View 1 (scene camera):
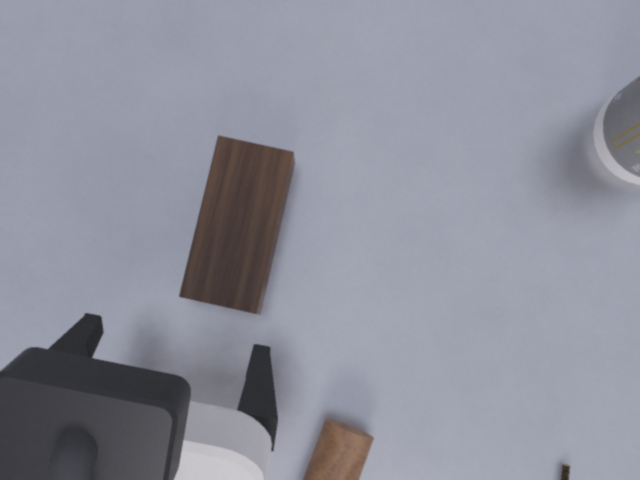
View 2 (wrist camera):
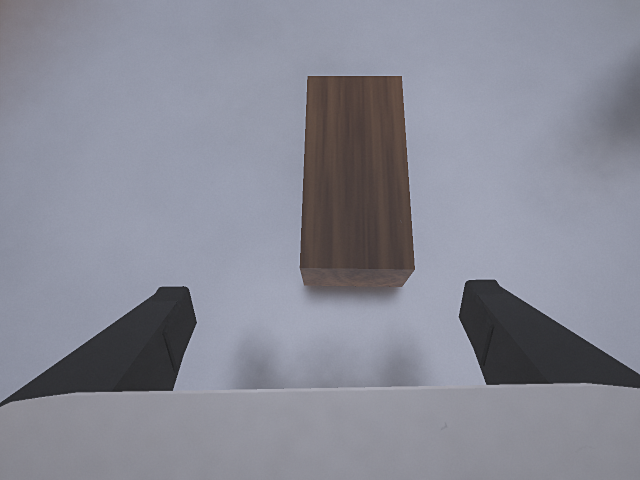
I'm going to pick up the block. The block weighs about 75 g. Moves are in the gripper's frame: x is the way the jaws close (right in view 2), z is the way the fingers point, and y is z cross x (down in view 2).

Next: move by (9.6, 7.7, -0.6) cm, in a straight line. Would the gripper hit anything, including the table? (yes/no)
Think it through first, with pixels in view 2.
Path of the gripper's tip: (326, 302) to (586, 470)
Height above the table: 6.3 cm to 0.7 cm
After 6.4 cm, a finger hits the wooden rod at (613, 418).
Answer: yes

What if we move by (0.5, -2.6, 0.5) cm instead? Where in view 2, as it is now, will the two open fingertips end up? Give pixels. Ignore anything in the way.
(197, 218) and (487, 211)

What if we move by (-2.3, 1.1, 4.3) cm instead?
(173, 259) and (367, 254)
